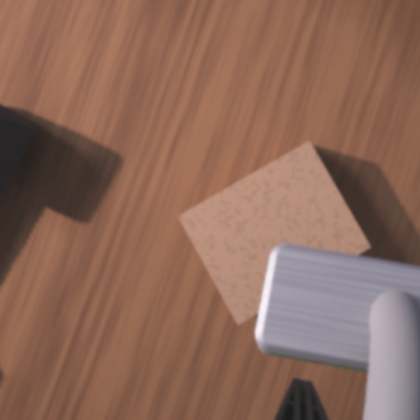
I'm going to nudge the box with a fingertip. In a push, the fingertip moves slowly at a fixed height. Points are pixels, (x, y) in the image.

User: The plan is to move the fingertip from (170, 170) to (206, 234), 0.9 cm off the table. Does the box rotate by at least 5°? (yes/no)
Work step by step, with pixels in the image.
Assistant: In the image, it goes mostly down.
The center of mass is at (275, 228).
The push's line passes left of the center of mass.
Pushing down, left of the center of mass, turns it counterclockwise.
Answer: yes
